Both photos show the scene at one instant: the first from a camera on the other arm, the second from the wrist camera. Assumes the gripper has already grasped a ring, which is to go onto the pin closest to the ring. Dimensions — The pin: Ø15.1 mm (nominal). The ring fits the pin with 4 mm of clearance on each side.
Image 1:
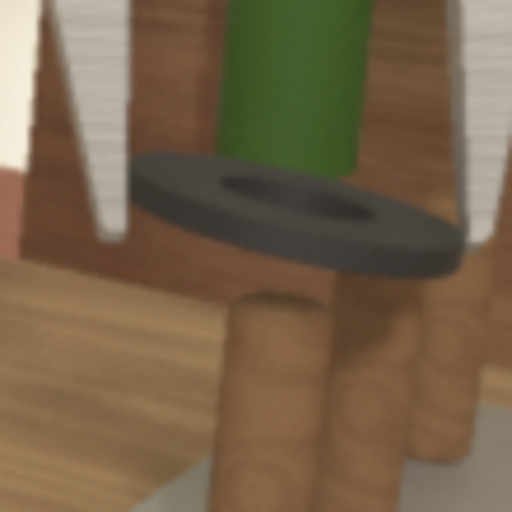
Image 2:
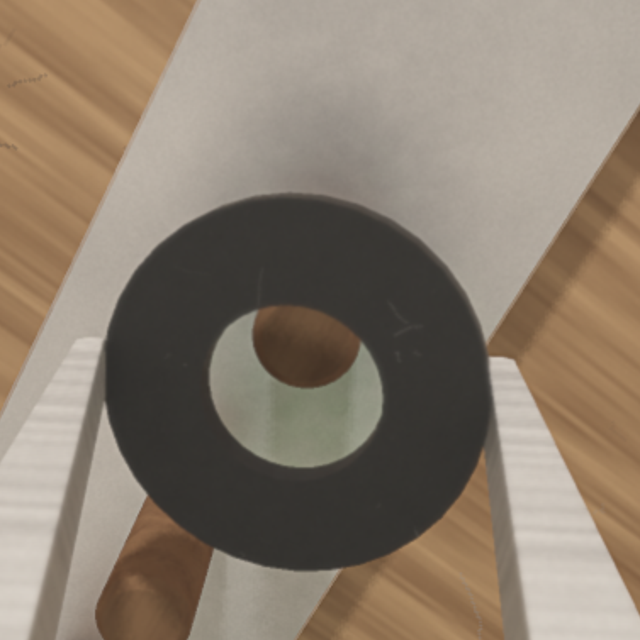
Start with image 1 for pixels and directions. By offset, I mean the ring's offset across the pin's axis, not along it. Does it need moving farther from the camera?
No.
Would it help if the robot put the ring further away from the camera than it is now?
No
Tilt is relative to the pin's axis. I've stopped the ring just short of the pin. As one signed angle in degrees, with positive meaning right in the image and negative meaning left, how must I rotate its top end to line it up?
-7°
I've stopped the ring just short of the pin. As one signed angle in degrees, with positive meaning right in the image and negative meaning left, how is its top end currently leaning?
7°
